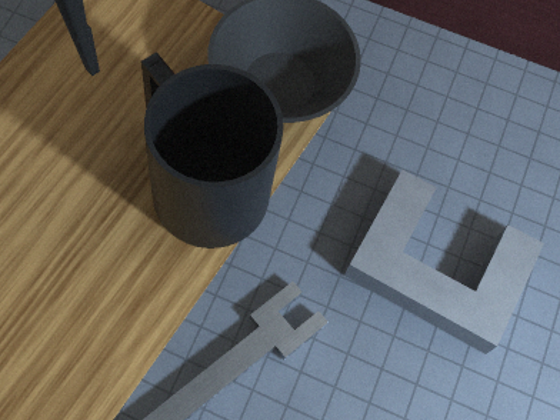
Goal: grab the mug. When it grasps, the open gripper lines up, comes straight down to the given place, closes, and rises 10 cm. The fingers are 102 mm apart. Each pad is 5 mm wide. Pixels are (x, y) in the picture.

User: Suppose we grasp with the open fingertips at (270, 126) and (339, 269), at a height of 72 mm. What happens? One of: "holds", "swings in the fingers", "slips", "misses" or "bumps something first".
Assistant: bumps something first
